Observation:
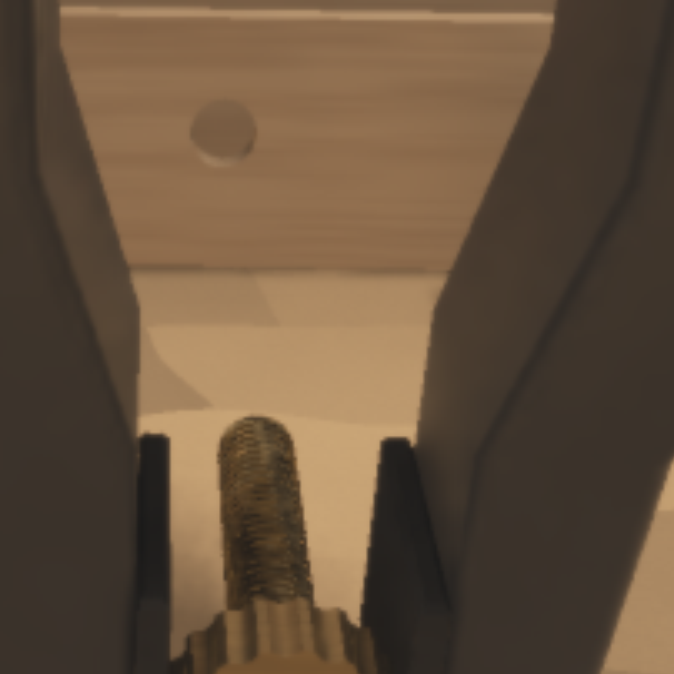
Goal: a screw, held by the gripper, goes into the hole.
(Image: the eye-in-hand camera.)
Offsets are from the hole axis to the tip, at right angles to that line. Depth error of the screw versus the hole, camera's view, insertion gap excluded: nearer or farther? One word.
nearer
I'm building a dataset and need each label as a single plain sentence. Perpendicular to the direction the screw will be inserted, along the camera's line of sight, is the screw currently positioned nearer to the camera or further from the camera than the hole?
It is positioned nearer to the camera.
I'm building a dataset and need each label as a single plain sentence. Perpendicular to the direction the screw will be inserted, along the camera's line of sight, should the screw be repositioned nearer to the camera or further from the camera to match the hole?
It should be repositioned further from the camera.
